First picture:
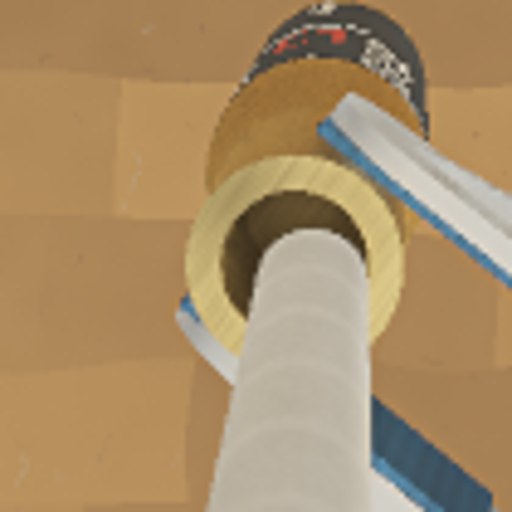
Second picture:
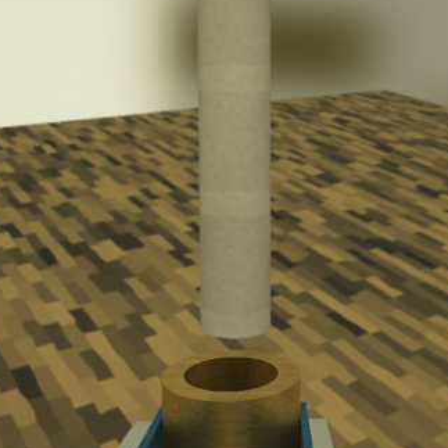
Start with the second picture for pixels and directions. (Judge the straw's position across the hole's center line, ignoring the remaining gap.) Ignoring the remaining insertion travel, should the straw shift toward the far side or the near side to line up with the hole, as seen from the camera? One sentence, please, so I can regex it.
It should shift toward the far side.

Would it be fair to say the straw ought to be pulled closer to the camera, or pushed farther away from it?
pushed

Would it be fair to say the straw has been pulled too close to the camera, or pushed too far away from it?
pulled

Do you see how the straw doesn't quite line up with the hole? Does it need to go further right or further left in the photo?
It needs to go further left.

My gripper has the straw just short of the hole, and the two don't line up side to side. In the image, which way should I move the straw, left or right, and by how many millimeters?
Left, 0.7 mm
